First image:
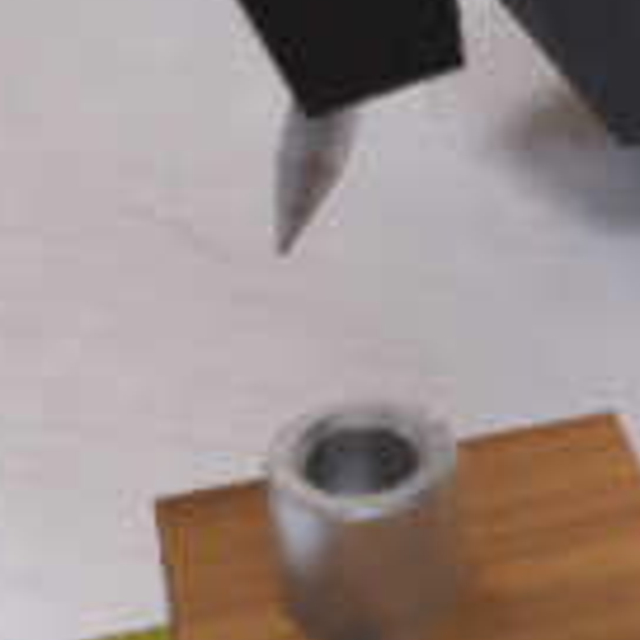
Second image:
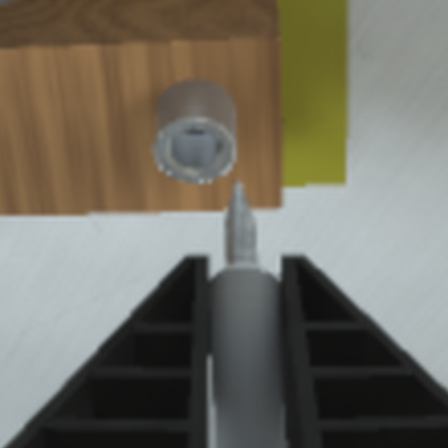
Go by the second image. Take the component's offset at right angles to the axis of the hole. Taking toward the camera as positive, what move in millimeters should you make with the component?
-3.3 mm

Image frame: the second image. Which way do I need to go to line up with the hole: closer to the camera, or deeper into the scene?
Deeper into the scene.

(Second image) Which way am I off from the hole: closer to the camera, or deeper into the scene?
Closer to the camera.

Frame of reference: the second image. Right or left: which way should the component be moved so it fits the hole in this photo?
left

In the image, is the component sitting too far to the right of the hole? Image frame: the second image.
Yes

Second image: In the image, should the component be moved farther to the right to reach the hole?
No

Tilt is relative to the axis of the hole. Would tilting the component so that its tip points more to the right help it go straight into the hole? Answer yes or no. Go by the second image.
yes

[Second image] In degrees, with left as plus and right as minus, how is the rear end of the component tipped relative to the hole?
-3°

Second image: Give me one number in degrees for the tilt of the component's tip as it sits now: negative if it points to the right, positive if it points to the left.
+3°

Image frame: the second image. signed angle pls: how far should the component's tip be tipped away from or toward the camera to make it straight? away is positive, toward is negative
+22°

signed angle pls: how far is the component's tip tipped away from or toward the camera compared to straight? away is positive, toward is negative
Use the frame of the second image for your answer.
-22°

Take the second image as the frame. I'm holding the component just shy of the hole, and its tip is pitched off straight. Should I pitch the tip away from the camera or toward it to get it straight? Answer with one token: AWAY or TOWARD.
AWAY
